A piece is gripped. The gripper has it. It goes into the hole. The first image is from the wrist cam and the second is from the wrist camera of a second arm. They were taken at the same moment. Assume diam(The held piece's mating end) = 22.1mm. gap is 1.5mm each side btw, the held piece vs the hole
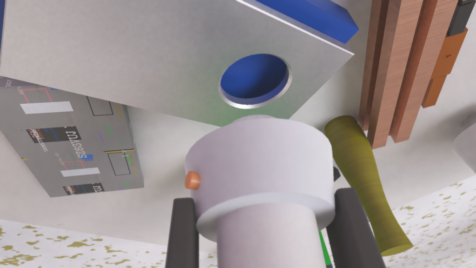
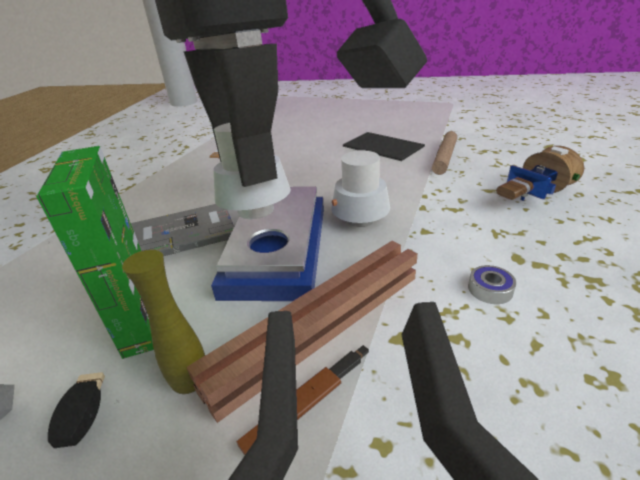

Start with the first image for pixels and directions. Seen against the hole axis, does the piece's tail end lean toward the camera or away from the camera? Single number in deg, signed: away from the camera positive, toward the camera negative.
-2
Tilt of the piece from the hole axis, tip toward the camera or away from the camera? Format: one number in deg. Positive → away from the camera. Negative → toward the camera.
2
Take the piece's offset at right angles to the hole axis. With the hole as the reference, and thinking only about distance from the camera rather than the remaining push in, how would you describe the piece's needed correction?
Closer to the camera
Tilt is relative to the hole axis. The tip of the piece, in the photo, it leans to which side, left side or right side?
right
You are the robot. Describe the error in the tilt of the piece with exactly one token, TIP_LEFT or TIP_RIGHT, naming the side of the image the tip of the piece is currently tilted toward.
TIP_RIGHT
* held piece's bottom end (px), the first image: (254, 134)
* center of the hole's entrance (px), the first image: (255, 83)
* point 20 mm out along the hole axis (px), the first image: (268, 127)
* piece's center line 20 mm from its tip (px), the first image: (261, 189)
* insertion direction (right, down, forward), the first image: [-0.17, -0.80, 0.58]
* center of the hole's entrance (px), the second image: (268, 240)
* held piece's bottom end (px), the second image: (256, 211)
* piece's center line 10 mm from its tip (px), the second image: (253, 196)
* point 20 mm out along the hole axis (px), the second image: (263, 213)
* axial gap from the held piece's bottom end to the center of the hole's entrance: 20.0 mm
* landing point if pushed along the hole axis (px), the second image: (261, 238)
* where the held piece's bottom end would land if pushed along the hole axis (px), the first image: (243, 91)
